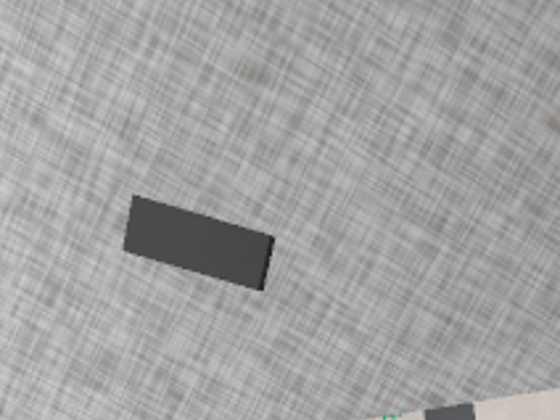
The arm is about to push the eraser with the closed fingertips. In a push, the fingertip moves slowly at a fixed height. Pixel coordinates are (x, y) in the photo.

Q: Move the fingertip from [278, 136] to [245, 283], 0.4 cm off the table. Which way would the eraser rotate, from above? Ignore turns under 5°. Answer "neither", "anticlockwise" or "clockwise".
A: clockwise
